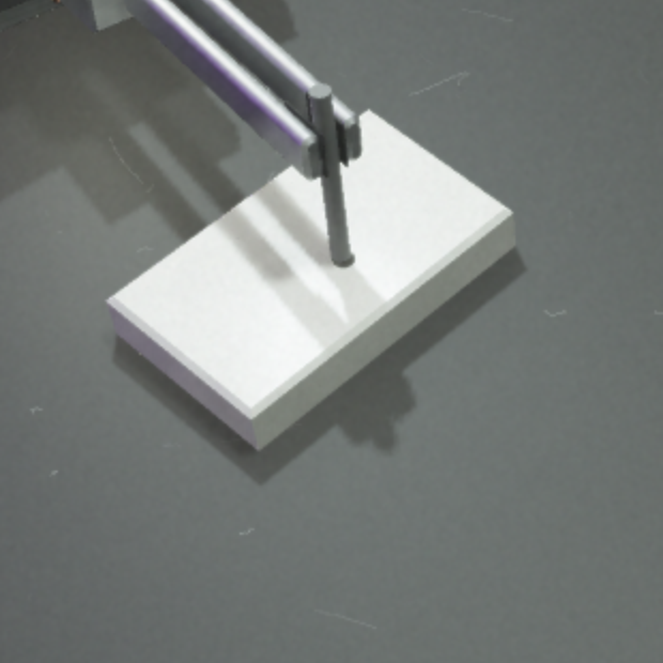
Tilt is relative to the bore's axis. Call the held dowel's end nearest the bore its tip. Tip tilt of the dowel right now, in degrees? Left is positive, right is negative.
+2°
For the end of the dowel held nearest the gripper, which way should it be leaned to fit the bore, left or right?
left
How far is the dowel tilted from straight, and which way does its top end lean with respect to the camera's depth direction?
7 degrees, top end away from the camera
